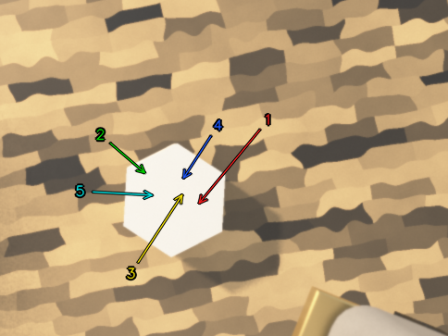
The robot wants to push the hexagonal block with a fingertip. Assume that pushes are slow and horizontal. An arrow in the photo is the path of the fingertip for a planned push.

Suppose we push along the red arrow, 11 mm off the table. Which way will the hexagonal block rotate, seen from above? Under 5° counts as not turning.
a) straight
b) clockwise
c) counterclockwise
b
